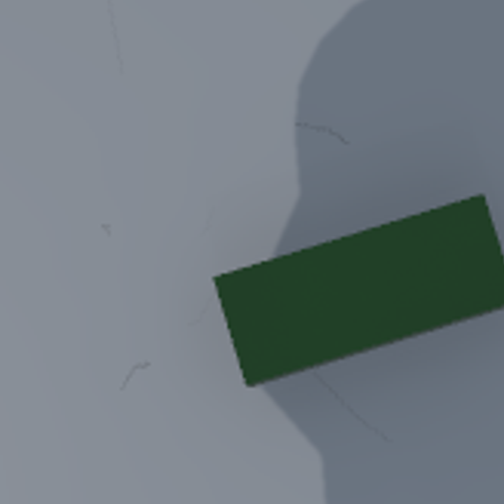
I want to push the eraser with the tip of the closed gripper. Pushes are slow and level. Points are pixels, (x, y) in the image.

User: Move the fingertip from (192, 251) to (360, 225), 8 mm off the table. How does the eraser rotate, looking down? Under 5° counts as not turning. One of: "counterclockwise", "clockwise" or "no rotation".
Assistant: no rotation
